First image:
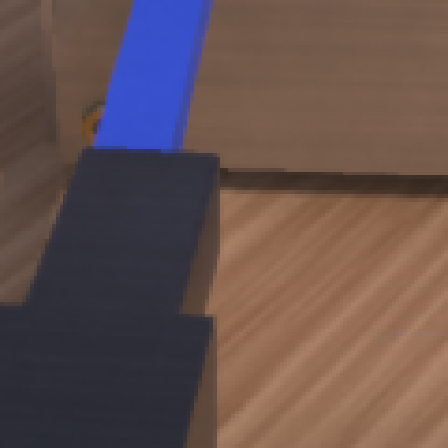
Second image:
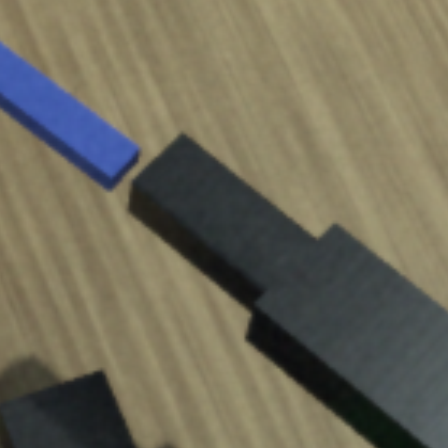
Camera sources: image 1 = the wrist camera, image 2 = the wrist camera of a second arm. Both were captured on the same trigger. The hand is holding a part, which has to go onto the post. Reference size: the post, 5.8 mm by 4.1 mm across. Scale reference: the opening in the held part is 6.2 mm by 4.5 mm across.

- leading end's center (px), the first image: (151, 198)
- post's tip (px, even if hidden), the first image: (129, 184)
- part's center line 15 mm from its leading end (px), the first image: (115, 318)
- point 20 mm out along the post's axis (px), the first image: (89, 346)
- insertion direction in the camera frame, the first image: [0.04, -0.35, 0.94]
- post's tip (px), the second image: (125, 170)
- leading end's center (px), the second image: (154, 171)
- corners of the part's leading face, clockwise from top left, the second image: (129, 181), (183, 129), (177, 161), (125, 211)
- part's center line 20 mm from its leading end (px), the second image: (276, 270)
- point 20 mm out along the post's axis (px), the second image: (250, 265)
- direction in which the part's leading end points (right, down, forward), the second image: [-0.72, -0.59, 0.35]
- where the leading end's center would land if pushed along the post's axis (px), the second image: (135, 157)
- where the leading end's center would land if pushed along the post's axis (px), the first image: (156, 177)
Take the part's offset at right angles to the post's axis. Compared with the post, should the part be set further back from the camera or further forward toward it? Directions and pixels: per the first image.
Further back
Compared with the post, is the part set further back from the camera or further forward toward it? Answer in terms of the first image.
Further forward
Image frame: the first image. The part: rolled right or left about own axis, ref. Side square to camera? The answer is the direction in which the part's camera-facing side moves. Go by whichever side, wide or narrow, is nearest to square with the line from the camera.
left
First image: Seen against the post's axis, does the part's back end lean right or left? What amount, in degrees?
left, 2°
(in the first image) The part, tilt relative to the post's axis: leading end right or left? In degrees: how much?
right, 2°
